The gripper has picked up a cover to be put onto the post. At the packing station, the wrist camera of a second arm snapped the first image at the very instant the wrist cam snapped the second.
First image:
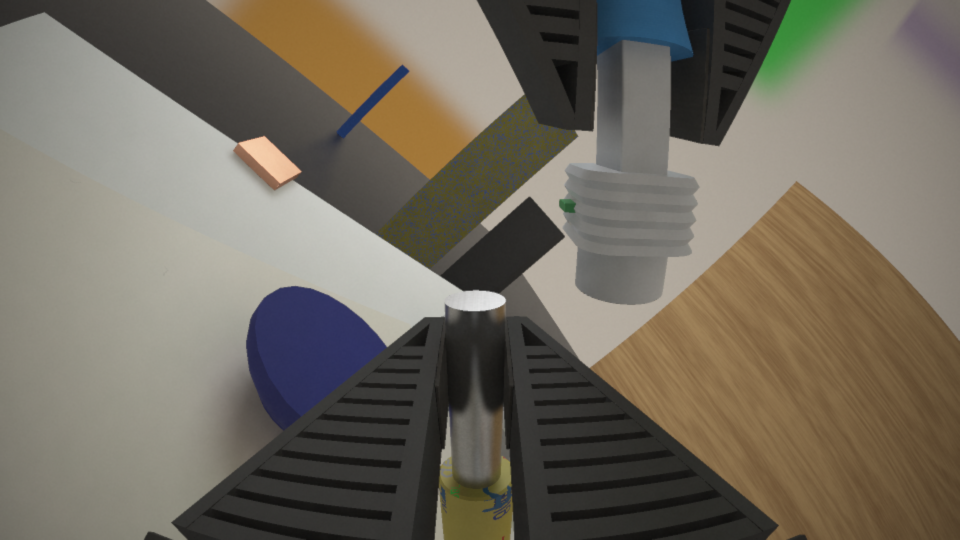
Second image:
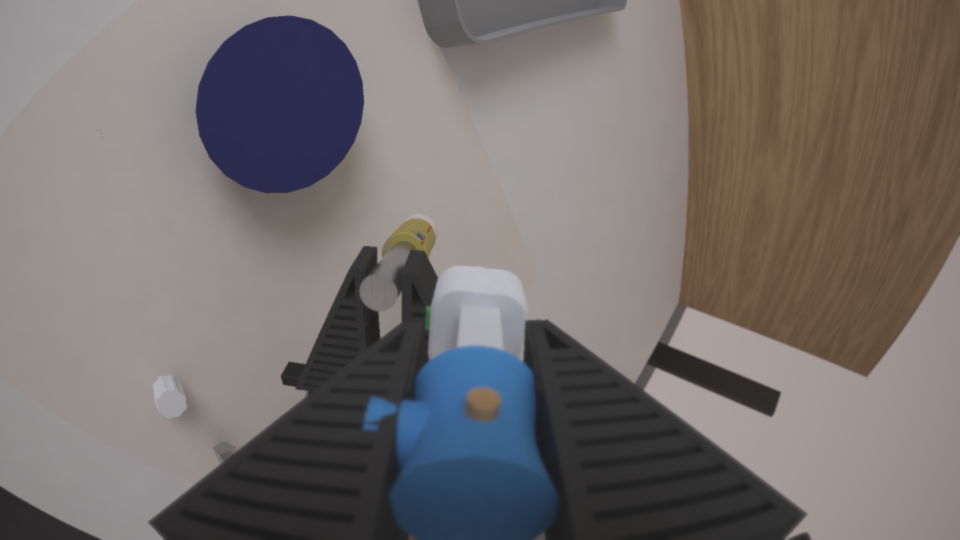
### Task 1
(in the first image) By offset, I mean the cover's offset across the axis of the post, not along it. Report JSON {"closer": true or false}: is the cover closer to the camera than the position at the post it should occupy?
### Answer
{"closer": false}
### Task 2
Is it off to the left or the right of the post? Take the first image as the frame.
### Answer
right
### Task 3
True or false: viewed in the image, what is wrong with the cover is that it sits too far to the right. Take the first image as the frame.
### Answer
True
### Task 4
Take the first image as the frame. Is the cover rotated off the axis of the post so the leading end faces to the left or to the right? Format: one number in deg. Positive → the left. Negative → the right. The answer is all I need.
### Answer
1
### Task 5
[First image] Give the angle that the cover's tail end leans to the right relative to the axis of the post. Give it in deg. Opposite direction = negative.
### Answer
1
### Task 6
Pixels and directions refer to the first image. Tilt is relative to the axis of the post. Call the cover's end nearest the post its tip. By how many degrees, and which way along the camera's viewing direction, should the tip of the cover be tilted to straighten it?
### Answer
4° toward the camera
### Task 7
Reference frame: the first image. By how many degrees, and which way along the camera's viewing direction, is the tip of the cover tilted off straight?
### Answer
4° away from the camera
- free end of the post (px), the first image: (474, 300)
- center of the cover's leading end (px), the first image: (618, 287)
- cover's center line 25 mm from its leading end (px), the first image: (629, 161)
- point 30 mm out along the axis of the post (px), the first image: (473, 137)
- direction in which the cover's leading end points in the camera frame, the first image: [0.01, 0.94, 0.35]
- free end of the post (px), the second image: (378, 293)
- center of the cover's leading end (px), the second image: (477, 296)
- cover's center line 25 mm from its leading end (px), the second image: (476, 341)
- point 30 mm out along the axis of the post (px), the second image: (348, 338)
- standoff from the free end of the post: 1.5 mm
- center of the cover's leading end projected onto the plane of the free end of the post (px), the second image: (477, 294)
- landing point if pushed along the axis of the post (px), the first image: (618, 294)
